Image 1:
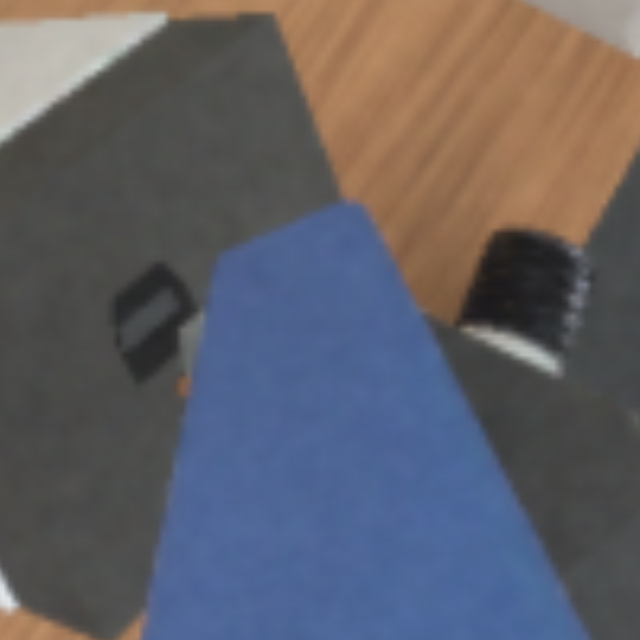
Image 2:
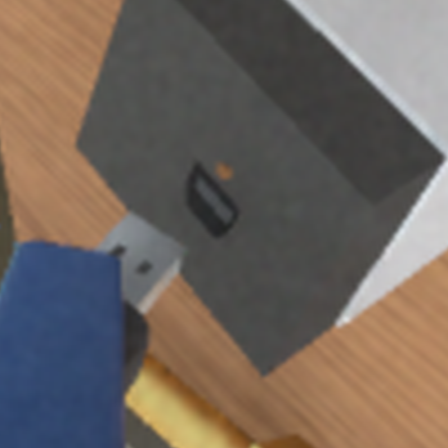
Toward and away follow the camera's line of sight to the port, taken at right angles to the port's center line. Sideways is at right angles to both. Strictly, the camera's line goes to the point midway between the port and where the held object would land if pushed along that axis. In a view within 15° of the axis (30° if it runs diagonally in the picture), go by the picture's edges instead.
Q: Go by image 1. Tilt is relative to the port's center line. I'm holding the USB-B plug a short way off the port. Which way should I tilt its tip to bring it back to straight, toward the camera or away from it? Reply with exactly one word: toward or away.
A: toward
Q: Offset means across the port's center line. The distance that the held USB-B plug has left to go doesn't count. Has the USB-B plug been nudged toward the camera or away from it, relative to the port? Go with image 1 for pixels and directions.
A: Toward it
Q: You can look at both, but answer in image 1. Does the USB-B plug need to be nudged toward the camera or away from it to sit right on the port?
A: Away from it
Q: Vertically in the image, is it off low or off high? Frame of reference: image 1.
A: Low
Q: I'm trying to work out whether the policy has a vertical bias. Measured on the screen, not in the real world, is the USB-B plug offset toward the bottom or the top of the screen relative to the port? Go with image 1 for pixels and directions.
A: Bottom
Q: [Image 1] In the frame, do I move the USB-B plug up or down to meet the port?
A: up
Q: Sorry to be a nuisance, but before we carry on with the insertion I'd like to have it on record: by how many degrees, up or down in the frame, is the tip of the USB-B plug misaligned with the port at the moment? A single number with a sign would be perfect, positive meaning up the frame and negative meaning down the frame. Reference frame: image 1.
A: +11°
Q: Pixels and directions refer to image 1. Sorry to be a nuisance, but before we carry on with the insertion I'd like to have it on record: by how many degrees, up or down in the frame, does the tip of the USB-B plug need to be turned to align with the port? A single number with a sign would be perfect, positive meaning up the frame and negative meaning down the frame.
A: -11°
